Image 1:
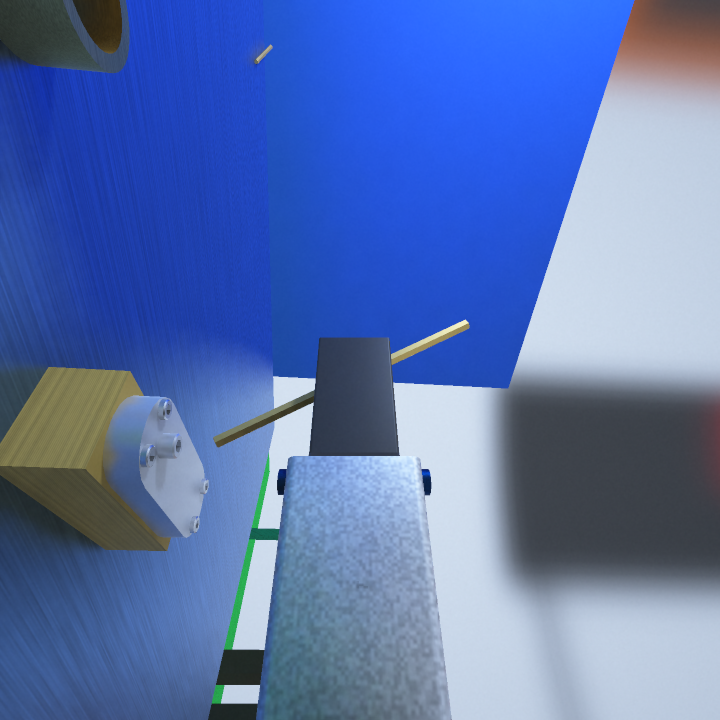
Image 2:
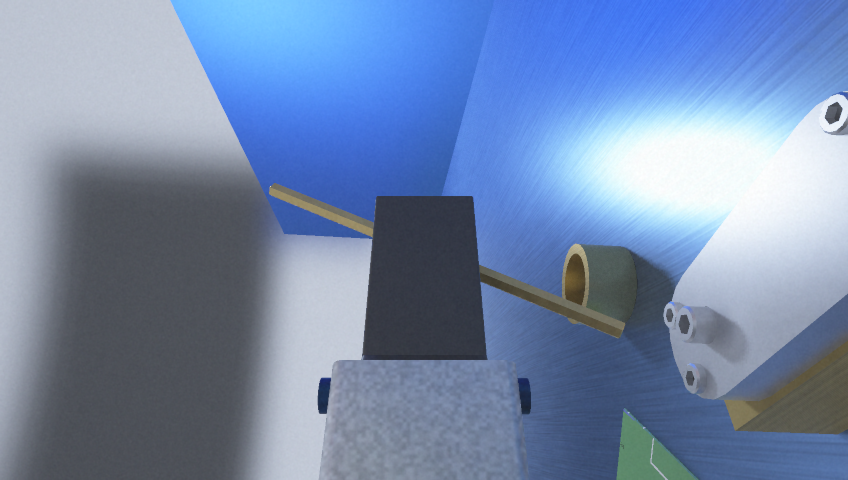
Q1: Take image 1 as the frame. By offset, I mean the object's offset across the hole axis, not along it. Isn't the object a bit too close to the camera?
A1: Yes

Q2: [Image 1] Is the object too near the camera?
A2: Yes

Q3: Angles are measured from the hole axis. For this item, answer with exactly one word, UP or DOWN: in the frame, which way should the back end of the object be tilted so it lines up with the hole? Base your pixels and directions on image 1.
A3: DOWN

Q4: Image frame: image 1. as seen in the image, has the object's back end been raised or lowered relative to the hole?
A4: it's been raised.

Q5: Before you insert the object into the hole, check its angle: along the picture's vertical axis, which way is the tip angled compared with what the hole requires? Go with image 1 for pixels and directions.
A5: Down

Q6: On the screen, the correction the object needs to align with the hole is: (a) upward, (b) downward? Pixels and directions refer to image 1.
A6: (b) downward

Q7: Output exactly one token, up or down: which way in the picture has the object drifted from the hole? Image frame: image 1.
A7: up

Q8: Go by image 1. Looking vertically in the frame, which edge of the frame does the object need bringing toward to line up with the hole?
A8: The bottom edge

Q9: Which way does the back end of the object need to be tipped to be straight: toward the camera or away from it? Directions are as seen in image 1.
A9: The back end needs to be tipped toward the camera.

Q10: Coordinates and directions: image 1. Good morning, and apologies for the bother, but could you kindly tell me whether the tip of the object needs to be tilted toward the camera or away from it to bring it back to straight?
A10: Away
